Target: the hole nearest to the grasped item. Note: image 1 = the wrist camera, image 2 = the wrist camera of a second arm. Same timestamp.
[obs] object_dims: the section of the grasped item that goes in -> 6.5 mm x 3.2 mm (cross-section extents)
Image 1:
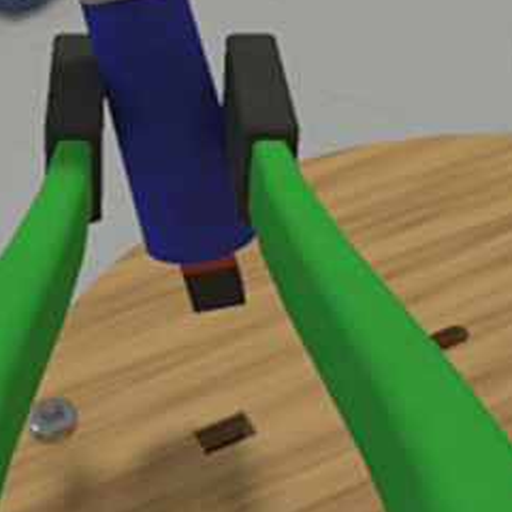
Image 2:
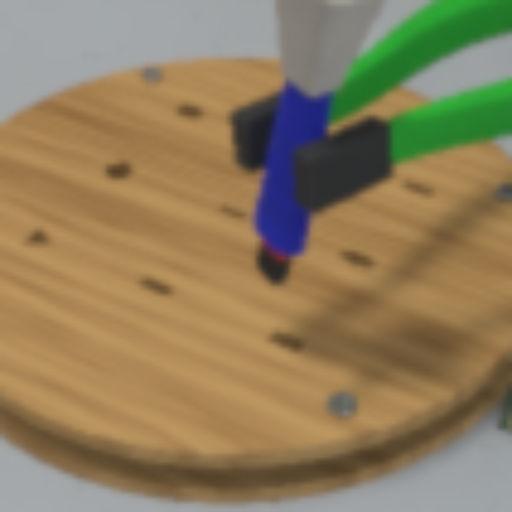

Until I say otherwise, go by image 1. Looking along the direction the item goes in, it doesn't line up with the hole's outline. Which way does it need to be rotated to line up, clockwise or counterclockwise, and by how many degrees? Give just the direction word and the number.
counterclockwise 22
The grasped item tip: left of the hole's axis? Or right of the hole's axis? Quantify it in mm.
0 mm
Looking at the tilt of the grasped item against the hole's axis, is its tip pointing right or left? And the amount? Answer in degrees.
Right, 8 degrees
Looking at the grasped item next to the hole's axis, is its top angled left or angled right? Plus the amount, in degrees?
Left, 8 degrees
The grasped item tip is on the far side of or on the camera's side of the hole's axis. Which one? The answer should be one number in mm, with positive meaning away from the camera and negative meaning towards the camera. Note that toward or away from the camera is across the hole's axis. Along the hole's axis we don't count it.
4
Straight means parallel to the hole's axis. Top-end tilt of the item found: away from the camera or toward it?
The top end is tilted 4° toward the camera.
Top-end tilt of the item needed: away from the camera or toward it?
The top end needs tilting 4° away from the camera.
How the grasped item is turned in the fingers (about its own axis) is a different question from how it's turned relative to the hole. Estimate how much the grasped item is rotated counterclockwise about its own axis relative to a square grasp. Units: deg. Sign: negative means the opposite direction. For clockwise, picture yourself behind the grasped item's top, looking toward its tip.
1
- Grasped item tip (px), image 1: (219, 299)
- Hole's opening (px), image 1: (225, 432)
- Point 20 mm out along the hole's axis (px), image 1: (217, 319)
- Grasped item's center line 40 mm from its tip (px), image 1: (145, 40)
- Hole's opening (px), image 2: (286, 340)
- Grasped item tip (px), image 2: (270, 274)
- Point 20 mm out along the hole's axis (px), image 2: (287, 266)
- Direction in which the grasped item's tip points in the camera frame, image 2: [-0.12, 0.69, 0.71]
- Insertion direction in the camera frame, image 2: [0.02, 0.76, 0.65]
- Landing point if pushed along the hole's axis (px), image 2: (270, 346)
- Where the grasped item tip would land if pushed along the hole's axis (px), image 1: (226, 407)
